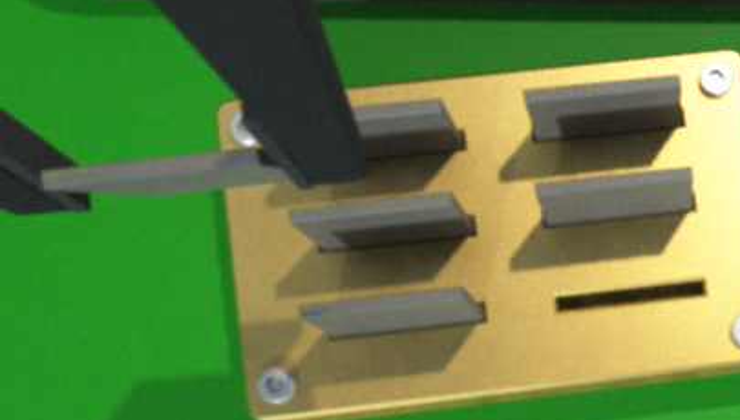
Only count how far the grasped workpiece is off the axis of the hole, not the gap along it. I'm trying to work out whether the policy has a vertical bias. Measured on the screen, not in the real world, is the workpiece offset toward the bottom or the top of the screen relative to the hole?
Top

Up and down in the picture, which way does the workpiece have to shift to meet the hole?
Down

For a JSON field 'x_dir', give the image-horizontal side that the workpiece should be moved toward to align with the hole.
right

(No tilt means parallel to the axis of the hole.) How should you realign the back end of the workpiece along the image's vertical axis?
Tilt it up

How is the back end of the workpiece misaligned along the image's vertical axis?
Tilted down
